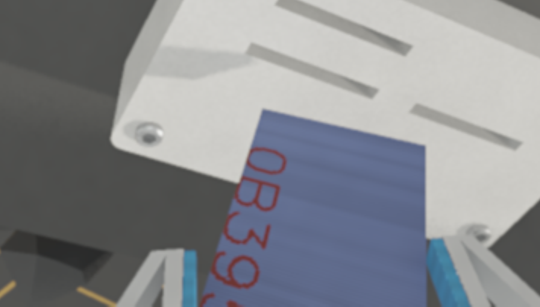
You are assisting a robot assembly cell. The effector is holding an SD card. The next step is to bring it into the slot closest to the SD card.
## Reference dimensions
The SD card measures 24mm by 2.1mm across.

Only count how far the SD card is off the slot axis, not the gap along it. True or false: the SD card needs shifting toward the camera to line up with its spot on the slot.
True
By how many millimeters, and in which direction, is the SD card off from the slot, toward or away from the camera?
3.0 mm away from the camera
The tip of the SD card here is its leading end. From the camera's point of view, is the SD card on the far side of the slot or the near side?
The far side
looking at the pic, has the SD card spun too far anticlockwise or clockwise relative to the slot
anticlockwise
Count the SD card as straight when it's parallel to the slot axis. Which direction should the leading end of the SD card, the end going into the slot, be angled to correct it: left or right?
left
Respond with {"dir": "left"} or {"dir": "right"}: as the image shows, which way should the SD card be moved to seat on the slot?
{"dir": "left"}
